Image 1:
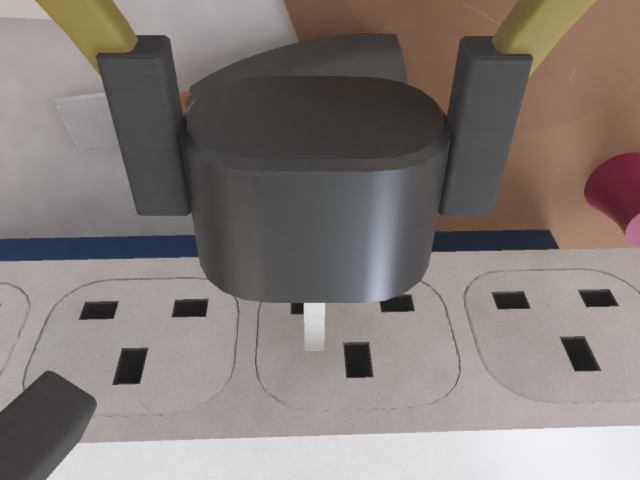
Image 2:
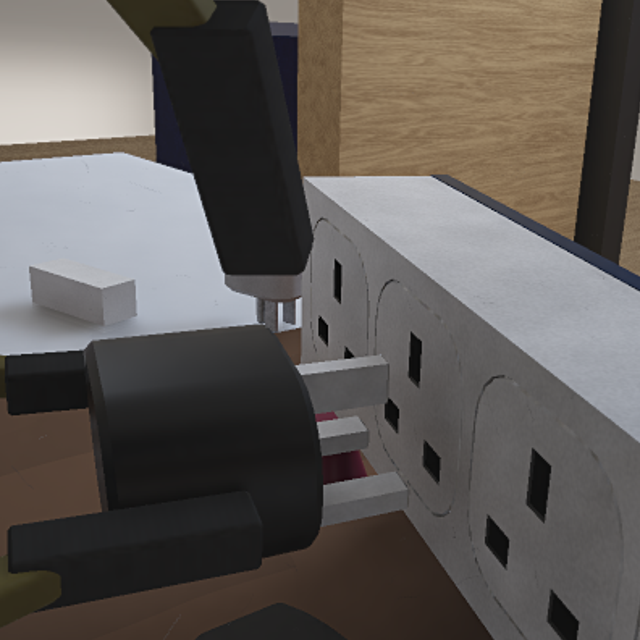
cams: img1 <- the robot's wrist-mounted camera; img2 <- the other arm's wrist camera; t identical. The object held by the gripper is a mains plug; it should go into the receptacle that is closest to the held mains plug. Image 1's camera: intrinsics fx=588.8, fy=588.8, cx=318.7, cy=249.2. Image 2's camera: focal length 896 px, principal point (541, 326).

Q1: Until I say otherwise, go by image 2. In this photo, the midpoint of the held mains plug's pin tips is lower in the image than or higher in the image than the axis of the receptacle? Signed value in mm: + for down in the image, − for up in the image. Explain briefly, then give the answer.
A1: Tip at (384, 414), receptacle at (413, 394)
Gap along the axis ≈ 9.4 mm
Pushed straight in, it lands at (431, 408)
Its miss has a component of 16.2 px down in the image
Scale that way ≈ 5.12 px/mm
Offset = 16.2 / 5.12 = 3.2 mm
Answer: 3.2
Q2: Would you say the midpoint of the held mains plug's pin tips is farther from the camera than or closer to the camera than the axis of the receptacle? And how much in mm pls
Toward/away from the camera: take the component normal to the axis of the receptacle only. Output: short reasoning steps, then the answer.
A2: Image 2: tip at (384, 414), receptacle at (413, 394)
Image 1: tip at (314, 311), receptacle at (355, 333)
Let g be the gap along the axis, d the offset away from image 2's camera, and s the offset downward in image 2
s ≈ 3.2 mm
In image 2 it looks 5.6 mm out along the axis: 0.94 g + 0.35 d = 5.6
In image 1 it looks -9.3 mm across the axis (right is positive): 0.82 d - 0.58 s = -9.3
Solving: g = 9.3 mm, d = -9.1 mm
Answer: closer, 9.1 mm
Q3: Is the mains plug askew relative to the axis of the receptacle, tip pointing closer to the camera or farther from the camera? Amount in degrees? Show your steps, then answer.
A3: If it were straight, the mains plug would be seen about 71° from end-on
It's seen about 72° from end-on
Its rear end leans 72 - 71 = 1° farther from the camera, so its tip points closer to the camera
Answer: closer, 1°
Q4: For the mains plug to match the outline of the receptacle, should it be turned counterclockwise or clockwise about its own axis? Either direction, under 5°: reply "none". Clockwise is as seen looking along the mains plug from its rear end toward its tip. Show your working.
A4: Across its tip, its midline runs from (382, 467) to (386, 358)
Matched to the receptacle, that would run from (383, 468) to (386, 358)
So it's rolled about 2° clockwise
Answer: none
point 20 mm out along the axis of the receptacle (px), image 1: (359, 271)
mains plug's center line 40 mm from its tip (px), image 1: (315, 154)
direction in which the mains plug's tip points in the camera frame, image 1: [-0.01, 0.76, 0.65]
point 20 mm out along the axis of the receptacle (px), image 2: (313, 407)
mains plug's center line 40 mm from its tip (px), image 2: (152, 451)
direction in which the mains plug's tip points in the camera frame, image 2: [0.87, -0.10, 0.48]
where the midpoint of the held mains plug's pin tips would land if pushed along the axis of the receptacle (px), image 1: (314, 339)
